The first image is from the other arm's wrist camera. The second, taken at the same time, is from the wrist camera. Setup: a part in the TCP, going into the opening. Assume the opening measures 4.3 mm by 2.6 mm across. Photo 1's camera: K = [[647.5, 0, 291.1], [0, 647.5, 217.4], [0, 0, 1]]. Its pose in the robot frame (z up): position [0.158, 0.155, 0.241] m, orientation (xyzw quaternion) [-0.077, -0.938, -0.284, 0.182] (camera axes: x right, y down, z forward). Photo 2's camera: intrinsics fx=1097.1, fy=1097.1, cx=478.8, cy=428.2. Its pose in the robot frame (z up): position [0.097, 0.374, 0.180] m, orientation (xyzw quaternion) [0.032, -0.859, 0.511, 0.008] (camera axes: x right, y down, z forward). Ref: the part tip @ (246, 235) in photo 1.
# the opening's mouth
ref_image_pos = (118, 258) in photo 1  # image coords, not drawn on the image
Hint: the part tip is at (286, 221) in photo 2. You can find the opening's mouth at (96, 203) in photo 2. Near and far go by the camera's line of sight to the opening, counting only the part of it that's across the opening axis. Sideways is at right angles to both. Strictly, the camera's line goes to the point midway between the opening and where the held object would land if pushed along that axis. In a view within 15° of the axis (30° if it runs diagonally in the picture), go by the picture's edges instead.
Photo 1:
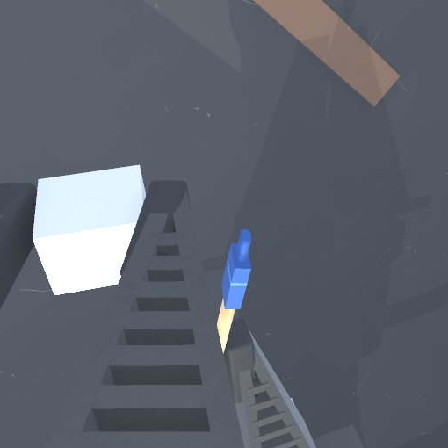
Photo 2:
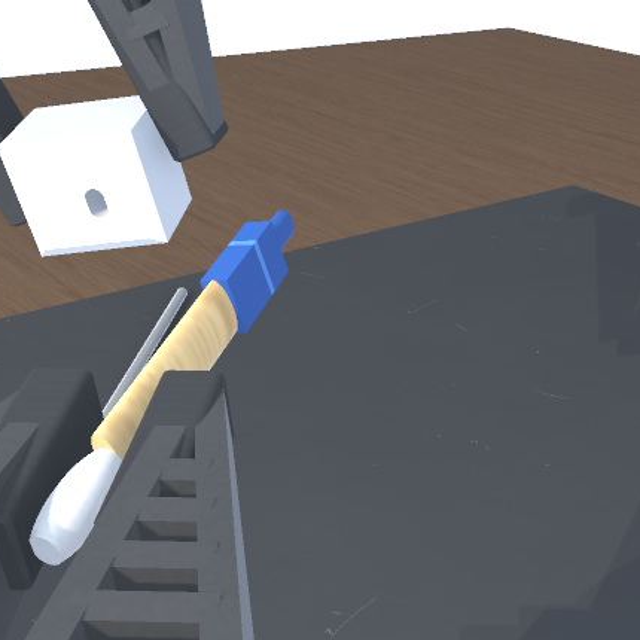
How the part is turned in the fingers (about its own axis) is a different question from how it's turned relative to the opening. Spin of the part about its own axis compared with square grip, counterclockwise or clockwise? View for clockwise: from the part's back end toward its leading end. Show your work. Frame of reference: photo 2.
Across its leading end, its midline runs from (281, 209) to (290, 233)
Square in the fingers, that would run from (284, 209) to (287, 233)
So it's rolled about 11° counterclockwise
Answer: counterclockwise
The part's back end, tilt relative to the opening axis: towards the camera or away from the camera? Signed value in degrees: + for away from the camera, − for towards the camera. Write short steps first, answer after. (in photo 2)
Leading end at (286, 221)
50 mm back along its center line: (100, 475)
If it were straight, that would be at (198, 452)
The difference has a component of 73.1 px away from the camera
At about 7.72 px/mm, that's 73.1 / 7.72 = 9.5 mm
Its back end leans asin(9.5 / 50) = 11° that way, so its leading end points towards the camera
Answer: +11
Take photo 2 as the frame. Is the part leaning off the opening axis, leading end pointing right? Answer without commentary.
yes
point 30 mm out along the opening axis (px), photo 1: (143, 350)
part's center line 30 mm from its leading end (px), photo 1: (224, 322)
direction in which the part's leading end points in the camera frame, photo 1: [0.22, -0.72, -0.66]
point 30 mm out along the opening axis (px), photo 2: (15, 317)
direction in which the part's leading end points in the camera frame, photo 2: [0.24, -0.64, 0.73]
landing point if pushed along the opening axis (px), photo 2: (290, 210)
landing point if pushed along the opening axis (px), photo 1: (245, 223)
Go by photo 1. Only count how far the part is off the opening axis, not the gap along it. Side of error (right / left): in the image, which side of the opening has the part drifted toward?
Right
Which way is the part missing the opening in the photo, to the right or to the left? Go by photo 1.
It's missing it to the right.
